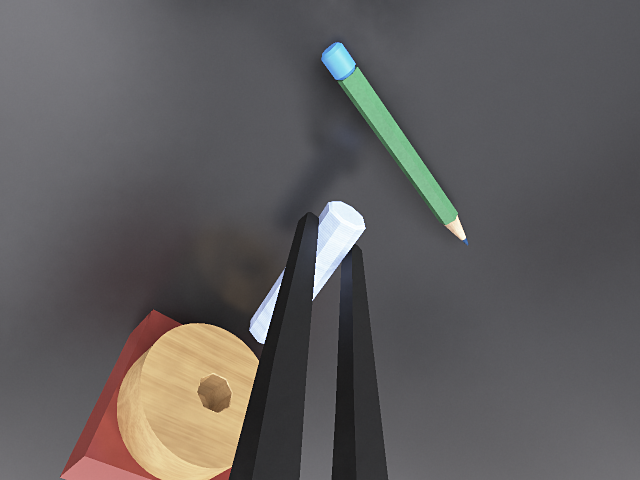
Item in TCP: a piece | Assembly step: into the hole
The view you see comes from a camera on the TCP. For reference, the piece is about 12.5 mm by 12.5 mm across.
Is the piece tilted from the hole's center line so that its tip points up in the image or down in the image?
down

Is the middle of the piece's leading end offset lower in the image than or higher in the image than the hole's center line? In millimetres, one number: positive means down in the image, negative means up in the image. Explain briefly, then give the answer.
Tip at [265, 332], hole at [215, 392]
Gap along the axis ≈ 39.1 mm
Pushed straight in, it lands at [207, 378]
Its miss has a component of 16.0 px up in the image
Scale that way ≈ 2.53 px/mm
Offset = 16.0 / 2.53 = 6.3 mm
Final answer: -6.3

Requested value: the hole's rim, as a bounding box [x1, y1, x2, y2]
[198, 374, 231, 411]

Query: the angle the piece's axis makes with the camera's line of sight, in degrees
49°

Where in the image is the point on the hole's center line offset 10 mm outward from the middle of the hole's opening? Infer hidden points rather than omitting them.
[229, 382]

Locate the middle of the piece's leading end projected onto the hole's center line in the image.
[274, 348]
